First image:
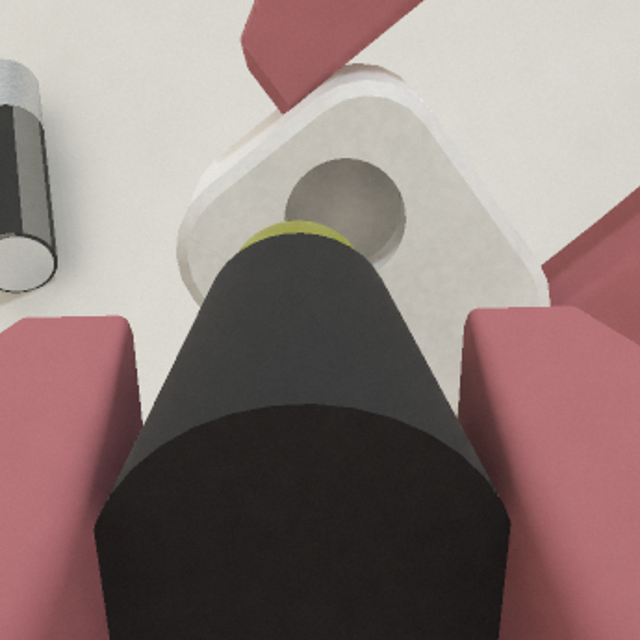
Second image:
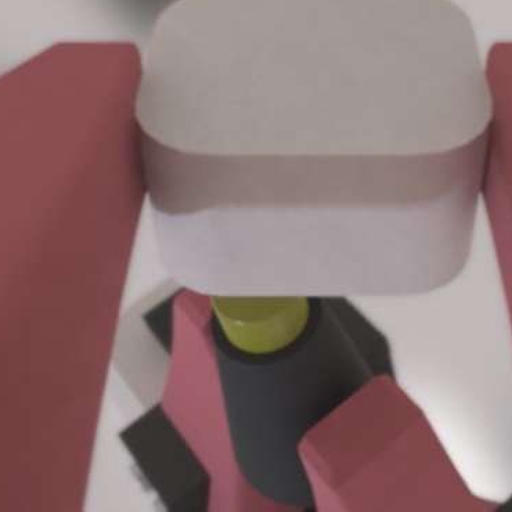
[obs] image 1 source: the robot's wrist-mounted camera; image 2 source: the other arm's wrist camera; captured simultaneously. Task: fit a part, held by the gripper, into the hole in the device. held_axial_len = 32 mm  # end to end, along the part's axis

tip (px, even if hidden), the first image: (297, 280)
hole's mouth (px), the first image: (345, 220)
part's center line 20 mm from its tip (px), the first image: (300, 444)
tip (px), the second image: (253, 285)
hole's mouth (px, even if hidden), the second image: (258, 218)
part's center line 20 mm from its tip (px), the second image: (292, 380)
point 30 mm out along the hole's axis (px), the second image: (268, 413)
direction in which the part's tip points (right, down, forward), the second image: [-0.18, -0.68, -0.71]
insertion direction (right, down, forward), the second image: [0.00, -0.78, -0.63]
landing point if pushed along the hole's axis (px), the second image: (248, 189)
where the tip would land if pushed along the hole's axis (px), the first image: (297, 238)

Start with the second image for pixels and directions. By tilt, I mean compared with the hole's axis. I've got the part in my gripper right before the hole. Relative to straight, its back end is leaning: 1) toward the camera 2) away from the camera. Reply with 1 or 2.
2

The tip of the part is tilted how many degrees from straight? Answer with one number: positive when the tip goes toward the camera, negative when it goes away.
+7°

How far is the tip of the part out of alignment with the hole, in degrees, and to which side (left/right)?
11 degrees, left

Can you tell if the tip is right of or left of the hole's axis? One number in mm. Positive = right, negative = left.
-1

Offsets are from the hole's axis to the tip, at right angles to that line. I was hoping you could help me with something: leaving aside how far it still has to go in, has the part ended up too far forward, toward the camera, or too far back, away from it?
back
